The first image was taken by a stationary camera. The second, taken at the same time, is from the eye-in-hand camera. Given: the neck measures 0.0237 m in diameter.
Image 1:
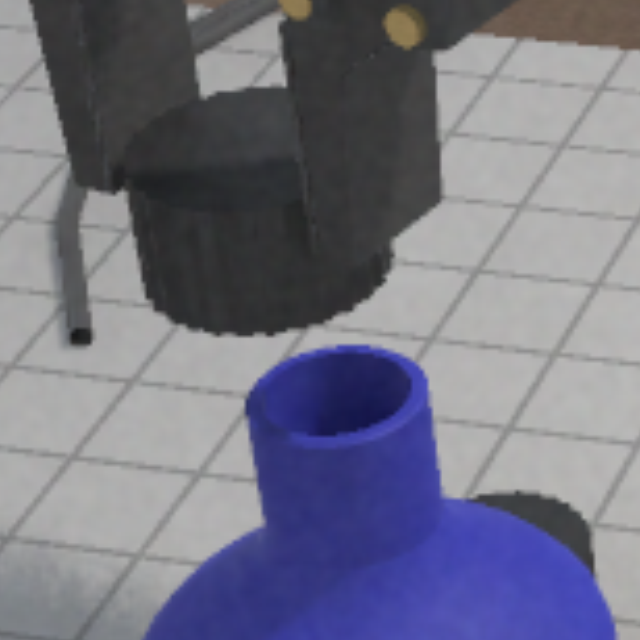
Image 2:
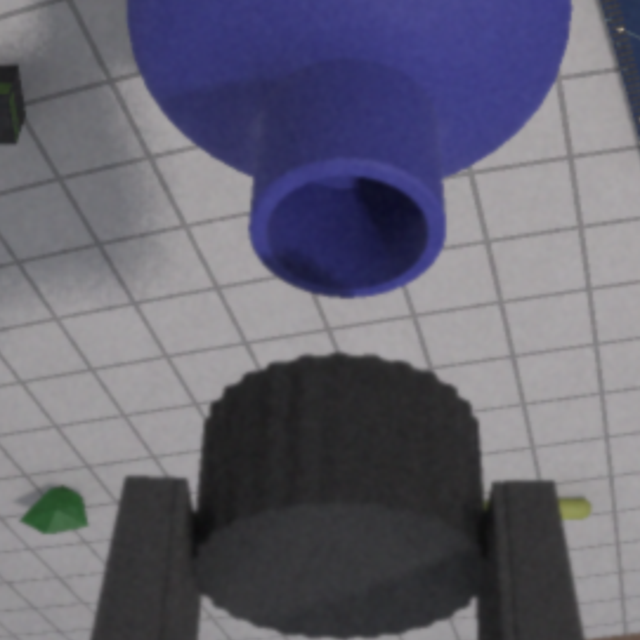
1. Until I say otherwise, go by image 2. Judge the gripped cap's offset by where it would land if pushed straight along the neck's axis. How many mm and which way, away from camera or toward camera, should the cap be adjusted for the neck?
8.3 mm toward the camera.
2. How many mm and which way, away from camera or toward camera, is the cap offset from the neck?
8.3 mm away from the camera.
